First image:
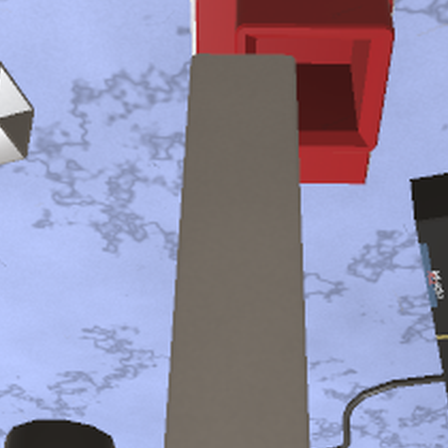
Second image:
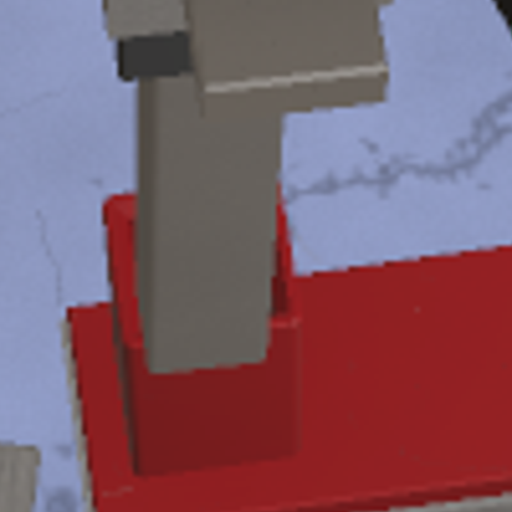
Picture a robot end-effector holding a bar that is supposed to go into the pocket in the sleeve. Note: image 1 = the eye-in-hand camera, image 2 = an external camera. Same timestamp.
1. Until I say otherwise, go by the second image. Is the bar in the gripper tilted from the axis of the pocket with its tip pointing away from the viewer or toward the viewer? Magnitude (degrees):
0°

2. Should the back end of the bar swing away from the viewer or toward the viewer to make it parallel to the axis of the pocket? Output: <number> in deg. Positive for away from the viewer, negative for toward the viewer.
0

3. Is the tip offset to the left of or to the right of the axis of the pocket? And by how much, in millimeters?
left, 0.4 mm

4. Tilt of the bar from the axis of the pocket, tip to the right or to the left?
left

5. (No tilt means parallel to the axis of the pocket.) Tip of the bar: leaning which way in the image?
Left

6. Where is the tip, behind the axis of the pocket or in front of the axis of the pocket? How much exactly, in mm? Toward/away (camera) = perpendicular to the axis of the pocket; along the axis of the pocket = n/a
in front, 10.4 mm
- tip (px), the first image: (242, 96)
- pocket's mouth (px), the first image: (310, 93)
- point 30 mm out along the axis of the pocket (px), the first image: (319, 233)
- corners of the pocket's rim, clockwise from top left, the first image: (256, 44), (372, 45), (359, 138), (254, 137)
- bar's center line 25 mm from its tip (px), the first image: (240, 219)
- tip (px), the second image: (200, 316)
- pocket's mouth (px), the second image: (201, 257)
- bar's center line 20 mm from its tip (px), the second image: (203, 230)
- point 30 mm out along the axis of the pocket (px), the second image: (195, 125)
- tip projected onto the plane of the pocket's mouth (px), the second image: (200, 328)
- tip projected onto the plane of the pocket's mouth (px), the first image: (242, 85)
